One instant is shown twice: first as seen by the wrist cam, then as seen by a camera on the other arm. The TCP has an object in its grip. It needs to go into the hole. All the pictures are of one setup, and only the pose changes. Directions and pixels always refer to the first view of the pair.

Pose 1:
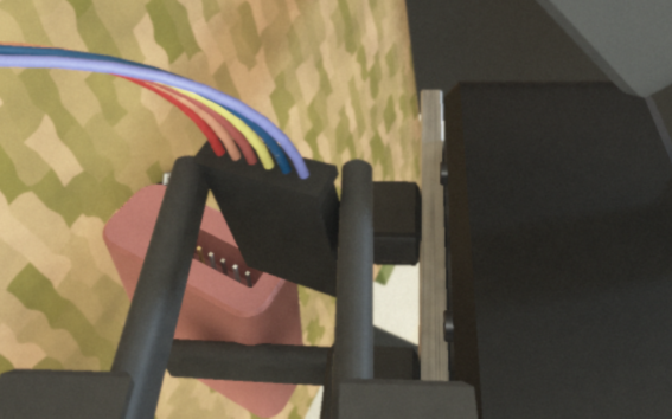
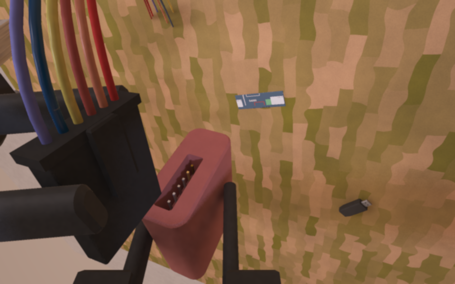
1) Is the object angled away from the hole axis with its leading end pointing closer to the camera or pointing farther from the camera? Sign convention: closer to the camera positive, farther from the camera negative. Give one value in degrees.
3.5
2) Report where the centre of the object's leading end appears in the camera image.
(302, 271)
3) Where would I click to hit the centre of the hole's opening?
(215, 253)

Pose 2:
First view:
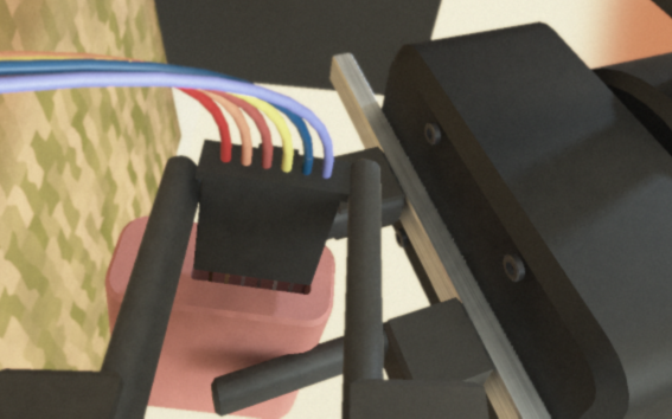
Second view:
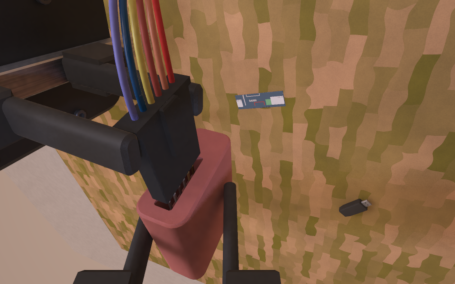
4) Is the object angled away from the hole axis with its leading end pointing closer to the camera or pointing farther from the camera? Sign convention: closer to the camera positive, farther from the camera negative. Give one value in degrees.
-0.3
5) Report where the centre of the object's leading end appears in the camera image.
(254, 264)
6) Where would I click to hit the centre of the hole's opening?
(253, 271)

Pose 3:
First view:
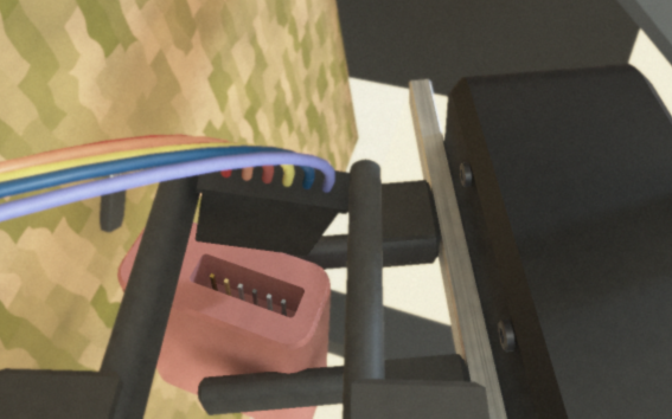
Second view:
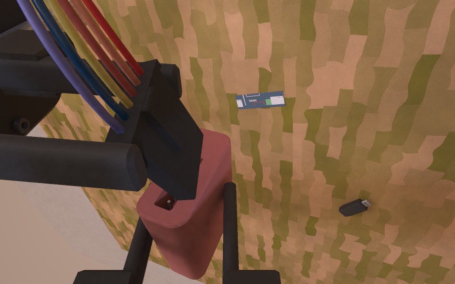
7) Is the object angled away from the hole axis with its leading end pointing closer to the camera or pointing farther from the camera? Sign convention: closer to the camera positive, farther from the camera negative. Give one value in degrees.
-16.7
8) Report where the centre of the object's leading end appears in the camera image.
(254, 234)
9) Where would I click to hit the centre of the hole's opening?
(246, 284)

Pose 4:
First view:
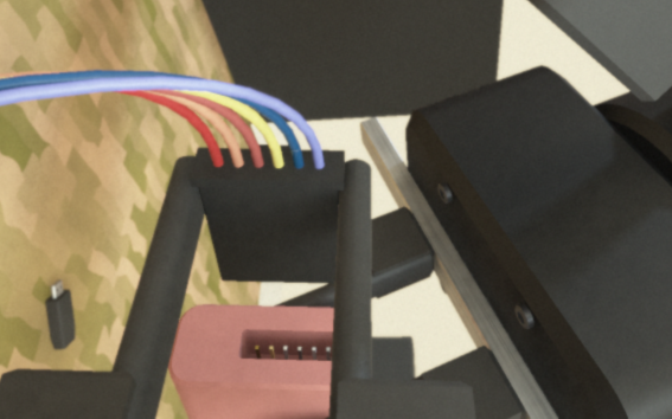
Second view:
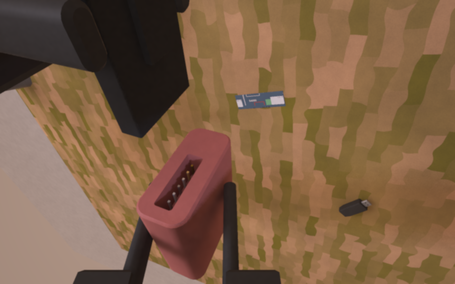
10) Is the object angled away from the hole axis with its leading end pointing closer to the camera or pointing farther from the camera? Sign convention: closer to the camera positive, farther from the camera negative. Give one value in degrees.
0.0
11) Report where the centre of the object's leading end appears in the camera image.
(282, 269)
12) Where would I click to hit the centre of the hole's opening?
(292, 344)
